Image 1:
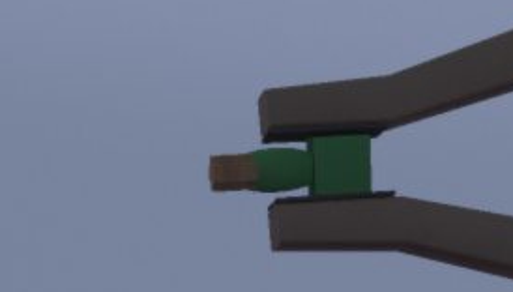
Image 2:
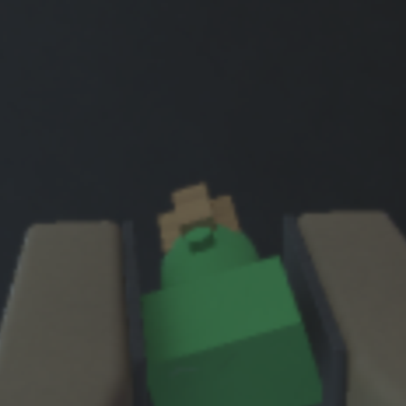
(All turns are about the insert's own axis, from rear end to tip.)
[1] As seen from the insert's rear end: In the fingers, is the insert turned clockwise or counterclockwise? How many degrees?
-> counterclockwise, 15 degrees

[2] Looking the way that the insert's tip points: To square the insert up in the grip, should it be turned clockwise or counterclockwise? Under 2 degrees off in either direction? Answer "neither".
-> clockwise

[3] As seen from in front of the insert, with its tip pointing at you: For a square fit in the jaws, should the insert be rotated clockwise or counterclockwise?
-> counterclockwise
